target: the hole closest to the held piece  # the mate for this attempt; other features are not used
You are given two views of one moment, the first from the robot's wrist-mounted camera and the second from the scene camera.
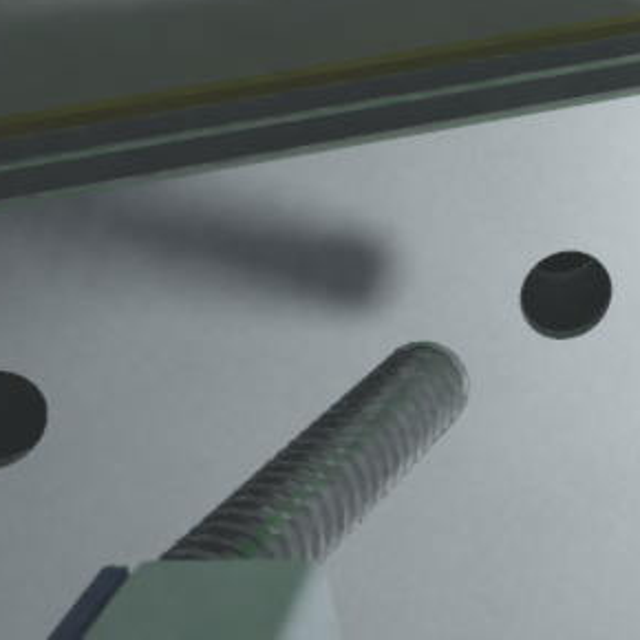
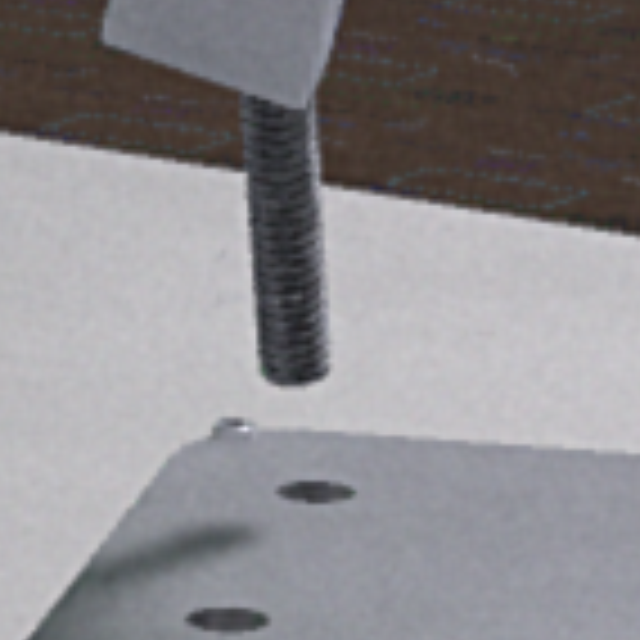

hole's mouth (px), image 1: (566, 295)
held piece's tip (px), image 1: (426, 384)
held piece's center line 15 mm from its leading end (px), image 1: (337, 470)
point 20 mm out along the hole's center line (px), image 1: (572, 369)
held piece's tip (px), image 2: (295, 369)
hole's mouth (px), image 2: (315, 492)
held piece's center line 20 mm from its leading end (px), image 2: (285, 210)
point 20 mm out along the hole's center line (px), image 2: (320, 312)
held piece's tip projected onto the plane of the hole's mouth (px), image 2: (292, 521)
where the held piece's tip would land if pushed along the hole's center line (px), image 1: (438, 318)

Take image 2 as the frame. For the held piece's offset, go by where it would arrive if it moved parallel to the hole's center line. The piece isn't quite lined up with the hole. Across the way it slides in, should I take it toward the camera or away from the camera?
away

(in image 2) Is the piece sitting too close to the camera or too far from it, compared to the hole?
Too close

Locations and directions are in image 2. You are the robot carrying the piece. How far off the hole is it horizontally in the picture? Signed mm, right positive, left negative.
-2 mm

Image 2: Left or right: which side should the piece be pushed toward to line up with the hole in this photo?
right

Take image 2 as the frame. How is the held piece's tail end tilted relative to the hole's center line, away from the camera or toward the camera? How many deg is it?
toward, 20.4 degrees

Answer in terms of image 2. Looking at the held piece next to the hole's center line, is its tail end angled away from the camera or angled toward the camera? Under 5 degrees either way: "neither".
toward

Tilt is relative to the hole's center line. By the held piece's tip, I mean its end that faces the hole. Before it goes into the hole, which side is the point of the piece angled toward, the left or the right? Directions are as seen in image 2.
It's angled toward the right.

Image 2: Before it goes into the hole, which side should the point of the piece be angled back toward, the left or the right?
It should be angled back toward the left.

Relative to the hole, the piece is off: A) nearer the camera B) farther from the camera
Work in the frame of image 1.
B

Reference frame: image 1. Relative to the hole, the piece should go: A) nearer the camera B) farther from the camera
A
